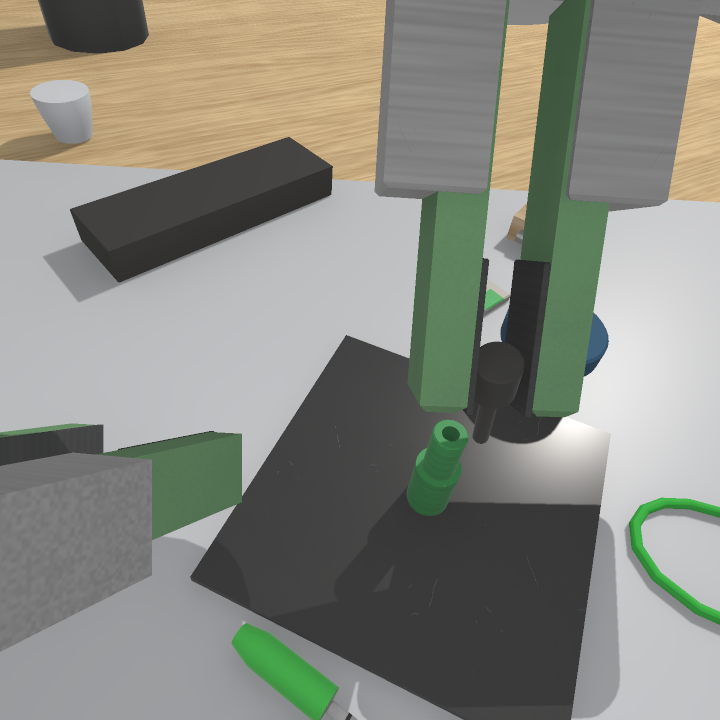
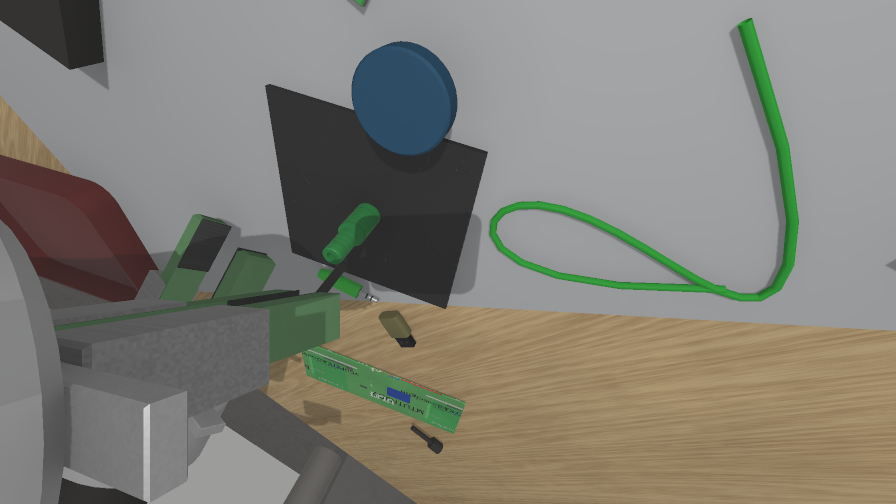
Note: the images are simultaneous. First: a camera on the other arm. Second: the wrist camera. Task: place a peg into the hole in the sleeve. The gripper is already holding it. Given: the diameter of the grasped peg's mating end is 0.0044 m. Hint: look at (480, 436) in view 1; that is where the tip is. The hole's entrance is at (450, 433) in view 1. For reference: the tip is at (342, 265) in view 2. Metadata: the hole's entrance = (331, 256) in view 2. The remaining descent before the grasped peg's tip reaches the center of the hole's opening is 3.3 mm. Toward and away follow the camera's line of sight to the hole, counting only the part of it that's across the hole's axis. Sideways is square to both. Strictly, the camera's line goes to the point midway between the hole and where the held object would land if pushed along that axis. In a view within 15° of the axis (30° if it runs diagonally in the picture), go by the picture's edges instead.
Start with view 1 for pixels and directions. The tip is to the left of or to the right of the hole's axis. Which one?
right
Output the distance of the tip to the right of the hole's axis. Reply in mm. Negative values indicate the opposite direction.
+8
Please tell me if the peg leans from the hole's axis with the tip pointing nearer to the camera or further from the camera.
further
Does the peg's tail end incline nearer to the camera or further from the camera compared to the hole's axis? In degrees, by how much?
11.9° nearer
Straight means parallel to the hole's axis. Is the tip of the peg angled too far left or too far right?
Too far right
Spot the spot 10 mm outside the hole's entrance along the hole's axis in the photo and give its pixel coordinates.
(458, 413)
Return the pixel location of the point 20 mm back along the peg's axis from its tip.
(488, 402)
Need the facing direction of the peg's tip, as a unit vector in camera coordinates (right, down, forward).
[0.09, 0.53, 0.84]
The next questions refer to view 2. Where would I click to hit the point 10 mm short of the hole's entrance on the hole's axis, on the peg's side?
(319, 270)
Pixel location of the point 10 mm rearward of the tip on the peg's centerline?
(329, 282)
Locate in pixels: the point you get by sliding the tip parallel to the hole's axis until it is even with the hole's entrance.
(346, 261)
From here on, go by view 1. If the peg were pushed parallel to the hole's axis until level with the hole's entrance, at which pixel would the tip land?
(477, 442)
